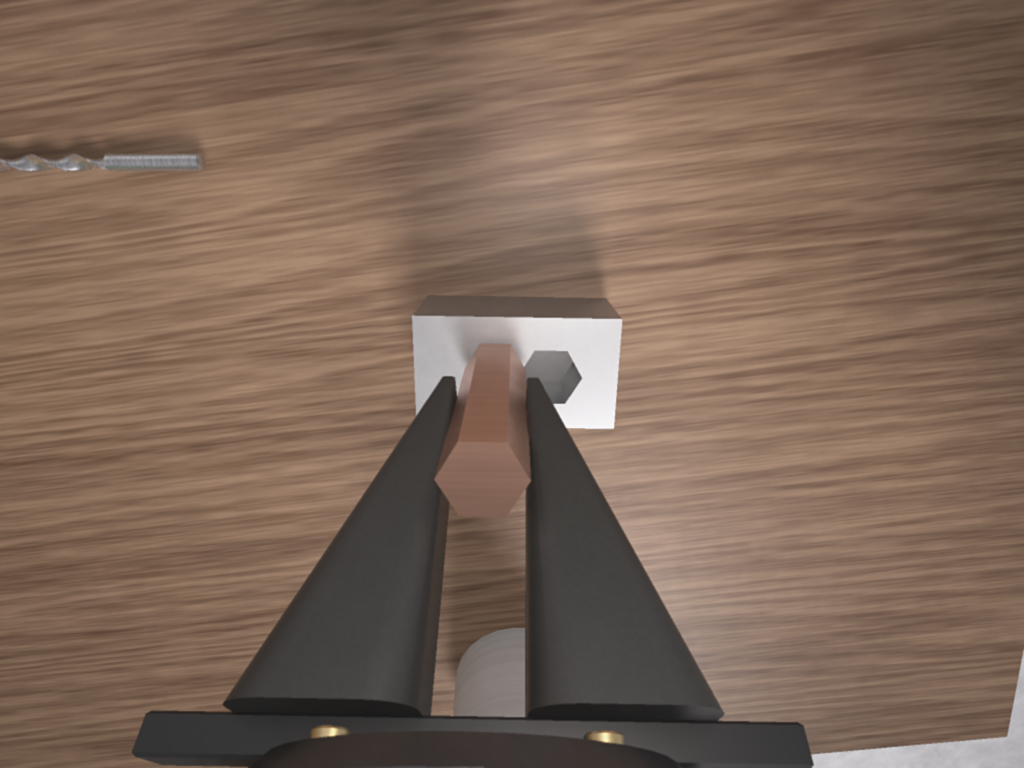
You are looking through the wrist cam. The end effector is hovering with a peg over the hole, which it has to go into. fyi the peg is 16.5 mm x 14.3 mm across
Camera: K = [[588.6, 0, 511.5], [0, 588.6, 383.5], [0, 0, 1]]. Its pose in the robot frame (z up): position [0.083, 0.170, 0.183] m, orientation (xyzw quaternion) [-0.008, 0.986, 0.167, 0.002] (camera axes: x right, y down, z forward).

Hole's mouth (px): [550, 377]
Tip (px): [495, 369]
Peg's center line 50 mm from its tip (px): [486, 449]
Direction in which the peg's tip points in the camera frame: [0.01, -0.33, 0.94]
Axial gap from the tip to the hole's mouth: 1.9 mm

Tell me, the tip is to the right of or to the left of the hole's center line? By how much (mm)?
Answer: Left, 14.9 mm

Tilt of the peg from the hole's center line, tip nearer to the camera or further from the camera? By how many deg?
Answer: Nearer, 0.1°

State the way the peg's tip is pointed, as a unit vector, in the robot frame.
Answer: [0.00, 0.00, -1.00]

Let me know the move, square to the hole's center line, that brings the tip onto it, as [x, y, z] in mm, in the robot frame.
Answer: [-15.0, 2.8, 0.0]

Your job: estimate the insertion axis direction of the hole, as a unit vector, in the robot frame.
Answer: [0.00, 0.00, -1.00]

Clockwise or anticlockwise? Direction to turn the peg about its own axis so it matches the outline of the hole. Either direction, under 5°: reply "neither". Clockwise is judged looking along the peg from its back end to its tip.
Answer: neither

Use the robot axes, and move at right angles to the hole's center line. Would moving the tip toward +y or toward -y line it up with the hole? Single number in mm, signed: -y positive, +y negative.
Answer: -2.8

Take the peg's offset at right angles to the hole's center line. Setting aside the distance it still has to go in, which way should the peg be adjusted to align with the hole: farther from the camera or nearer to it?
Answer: Farther

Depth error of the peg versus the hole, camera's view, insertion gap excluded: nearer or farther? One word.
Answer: nearer

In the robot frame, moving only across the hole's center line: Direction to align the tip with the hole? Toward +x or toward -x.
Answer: -x
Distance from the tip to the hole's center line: 15.3 mm
